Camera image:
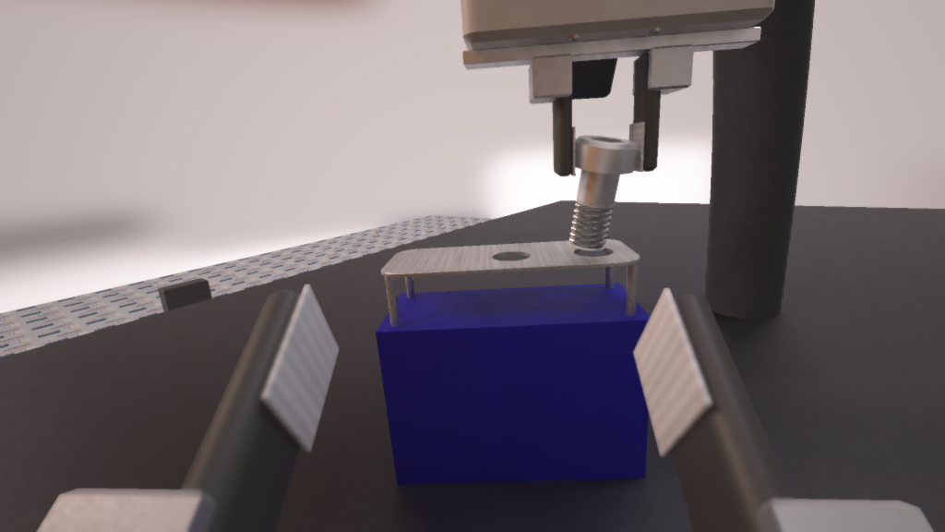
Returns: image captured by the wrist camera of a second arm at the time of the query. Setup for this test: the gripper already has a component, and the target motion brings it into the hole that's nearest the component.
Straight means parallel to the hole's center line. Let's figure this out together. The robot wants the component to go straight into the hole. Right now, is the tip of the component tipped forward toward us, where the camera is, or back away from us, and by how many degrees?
Back away from us, 7 degrees.
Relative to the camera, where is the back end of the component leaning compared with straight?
Toward the camera
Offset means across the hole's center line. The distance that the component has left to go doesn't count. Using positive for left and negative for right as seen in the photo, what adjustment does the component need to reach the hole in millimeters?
-3.5 mm
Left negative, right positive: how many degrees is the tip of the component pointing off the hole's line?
-10°
